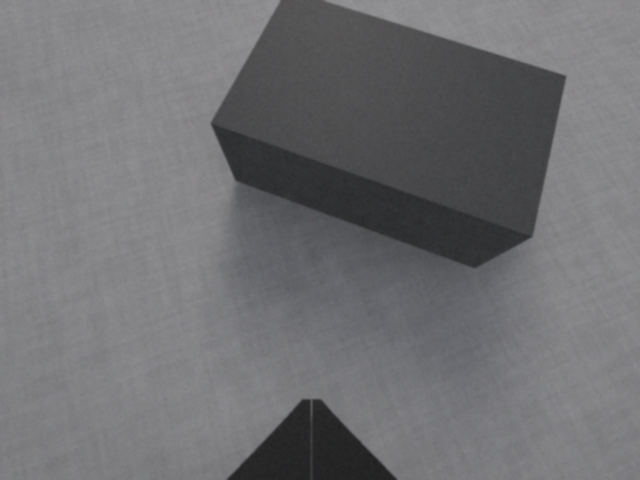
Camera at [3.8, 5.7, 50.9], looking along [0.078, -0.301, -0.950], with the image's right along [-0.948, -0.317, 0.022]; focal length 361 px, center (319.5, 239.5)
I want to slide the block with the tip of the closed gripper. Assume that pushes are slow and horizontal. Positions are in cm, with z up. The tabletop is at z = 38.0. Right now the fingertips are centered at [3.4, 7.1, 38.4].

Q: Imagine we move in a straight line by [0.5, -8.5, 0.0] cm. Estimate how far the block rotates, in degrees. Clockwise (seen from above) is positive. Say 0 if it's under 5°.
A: 0

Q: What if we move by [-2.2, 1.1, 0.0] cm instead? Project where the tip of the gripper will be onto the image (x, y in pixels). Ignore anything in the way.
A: [369, 470]
